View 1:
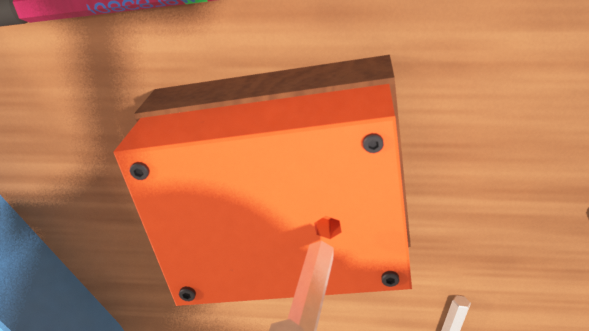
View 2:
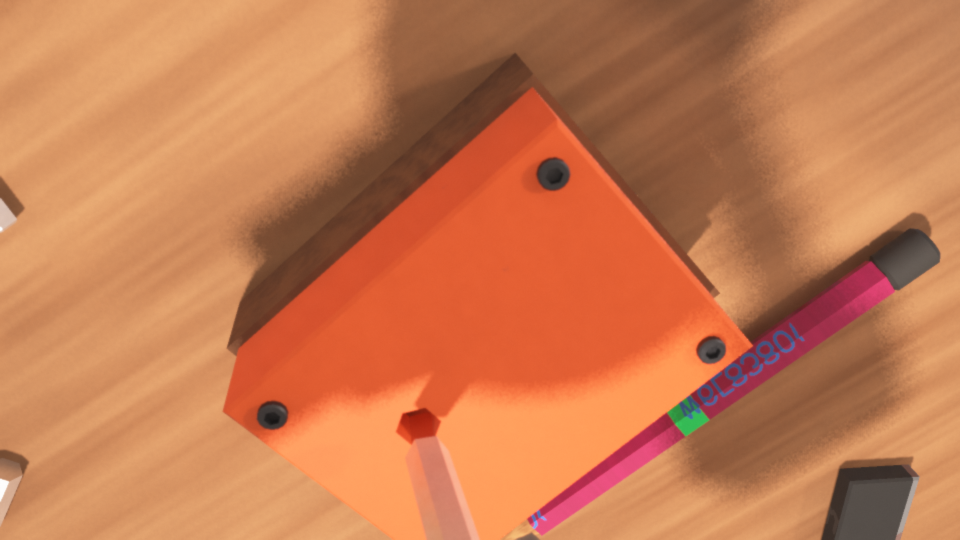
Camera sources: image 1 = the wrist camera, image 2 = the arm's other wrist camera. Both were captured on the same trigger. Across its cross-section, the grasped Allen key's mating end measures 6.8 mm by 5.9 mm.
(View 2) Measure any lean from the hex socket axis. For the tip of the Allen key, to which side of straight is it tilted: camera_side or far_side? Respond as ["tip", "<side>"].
["tip", "far_side"]

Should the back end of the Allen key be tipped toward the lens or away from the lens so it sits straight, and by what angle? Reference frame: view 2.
Away from the lens, 4°

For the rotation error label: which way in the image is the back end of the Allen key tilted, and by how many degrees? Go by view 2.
Right, 6°

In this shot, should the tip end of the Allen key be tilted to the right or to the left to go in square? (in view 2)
It should be tilted to the right.

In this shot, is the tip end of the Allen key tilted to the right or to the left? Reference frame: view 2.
It's tilted to the left.

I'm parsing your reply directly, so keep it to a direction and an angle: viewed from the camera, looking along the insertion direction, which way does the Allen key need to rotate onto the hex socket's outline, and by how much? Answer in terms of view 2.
counterclockwise 10°

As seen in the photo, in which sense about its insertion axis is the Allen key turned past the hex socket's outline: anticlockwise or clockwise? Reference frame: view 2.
clockwise

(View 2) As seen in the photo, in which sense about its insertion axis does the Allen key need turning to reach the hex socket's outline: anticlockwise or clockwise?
anticlockwise

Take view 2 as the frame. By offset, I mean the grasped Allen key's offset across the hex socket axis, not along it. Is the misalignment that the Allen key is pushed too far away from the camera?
No

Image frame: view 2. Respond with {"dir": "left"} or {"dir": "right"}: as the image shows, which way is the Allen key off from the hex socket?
{"dir": "right"}
